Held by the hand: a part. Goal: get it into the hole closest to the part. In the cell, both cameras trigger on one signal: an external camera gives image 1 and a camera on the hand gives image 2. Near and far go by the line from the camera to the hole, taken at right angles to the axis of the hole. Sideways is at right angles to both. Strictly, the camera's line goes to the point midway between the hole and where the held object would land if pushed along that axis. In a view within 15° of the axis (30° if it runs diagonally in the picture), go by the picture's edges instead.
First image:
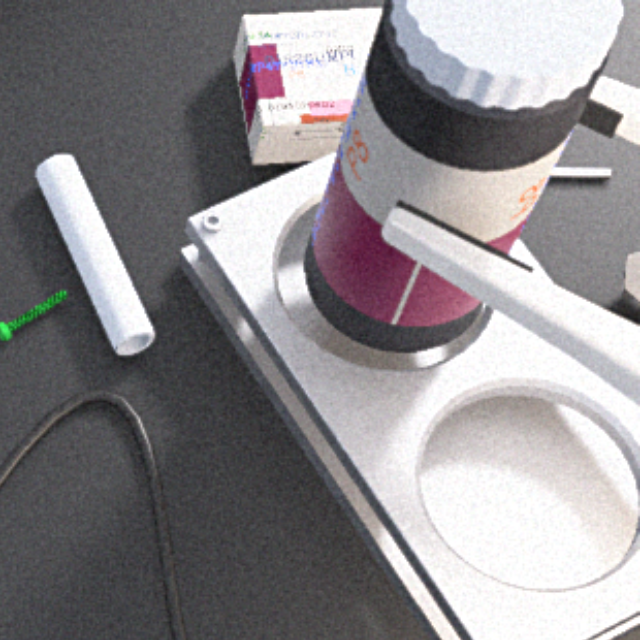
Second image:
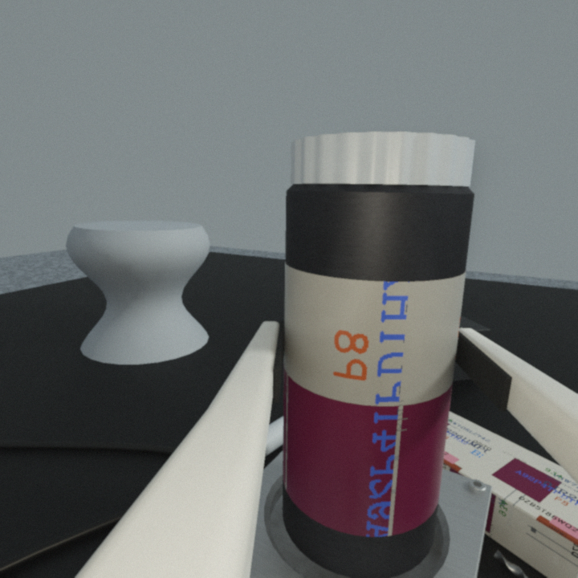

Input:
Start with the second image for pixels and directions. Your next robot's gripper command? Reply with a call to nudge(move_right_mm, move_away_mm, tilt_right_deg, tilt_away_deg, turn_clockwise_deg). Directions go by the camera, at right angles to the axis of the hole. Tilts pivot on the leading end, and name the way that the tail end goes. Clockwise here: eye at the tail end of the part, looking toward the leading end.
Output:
nudge(-0.9, 2.6, 1, 0, 0)
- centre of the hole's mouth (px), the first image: [384, 273]
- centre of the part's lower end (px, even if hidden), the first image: [393, 275]
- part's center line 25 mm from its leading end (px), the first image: [412, 231]
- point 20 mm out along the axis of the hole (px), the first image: [399, 237]
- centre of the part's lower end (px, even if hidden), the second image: [356, 515]
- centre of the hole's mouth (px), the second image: [354, 511]
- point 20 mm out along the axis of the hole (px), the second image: [357, 465]
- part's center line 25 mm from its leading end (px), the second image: [360, 457]
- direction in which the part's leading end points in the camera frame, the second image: [-0.02, 0.97, 0.23]
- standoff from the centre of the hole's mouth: 0.5 mm
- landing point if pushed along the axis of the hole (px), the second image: [356, 516]
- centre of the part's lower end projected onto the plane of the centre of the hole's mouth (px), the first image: [393, 276]

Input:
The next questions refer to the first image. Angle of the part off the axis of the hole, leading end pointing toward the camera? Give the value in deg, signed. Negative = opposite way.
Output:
-1

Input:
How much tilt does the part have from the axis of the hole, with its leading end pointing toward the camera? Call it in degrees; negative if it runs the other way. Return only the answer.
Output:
-1
